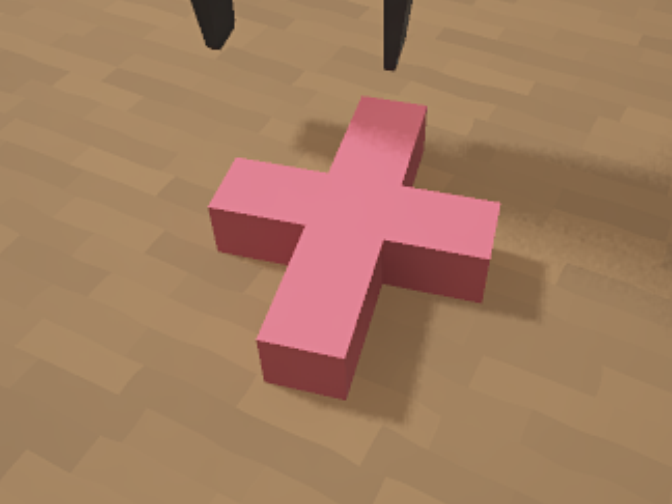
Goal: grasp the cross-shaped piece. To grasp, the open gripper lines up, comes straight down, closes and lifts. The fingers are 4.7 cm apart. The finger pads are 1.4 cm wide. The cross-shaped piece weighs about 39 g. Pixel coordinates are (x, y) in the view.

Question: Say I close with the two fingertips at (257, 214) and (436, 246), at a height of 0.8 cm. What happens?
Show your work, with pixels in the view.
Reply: Way in: a finger hits the cross-shaped piece at (442, 207).
Answer: A finger hits the cross-shaped piece on the way in.
